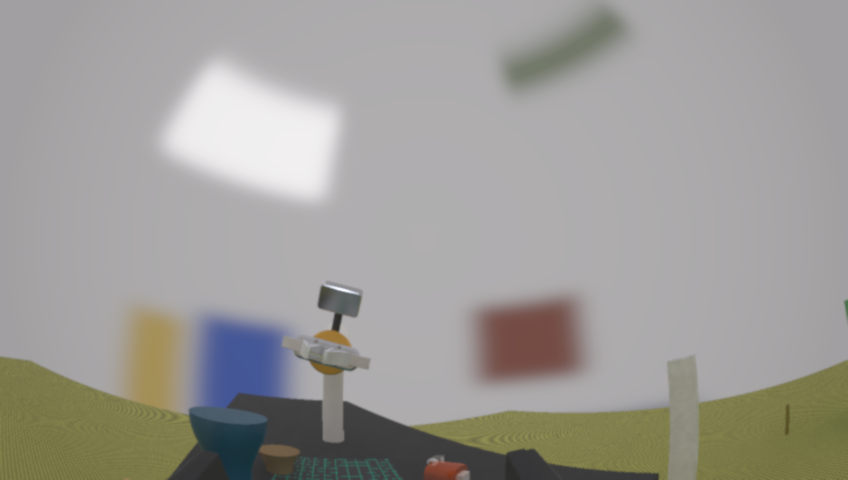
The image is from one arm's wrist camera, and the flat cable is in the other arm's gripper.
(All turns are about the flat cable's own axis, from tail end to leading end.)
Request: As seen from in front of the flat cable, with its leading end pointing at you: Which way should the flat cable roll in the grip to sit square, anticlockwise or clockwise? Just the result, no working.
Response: anticlockwise
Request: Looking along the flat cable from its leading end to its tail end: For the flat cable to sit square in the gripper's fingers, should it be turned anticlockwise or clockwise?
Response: anticlockwise
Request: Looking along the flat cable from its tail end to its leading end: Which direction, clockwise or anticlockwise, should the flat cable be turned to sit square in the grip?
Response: clockwise
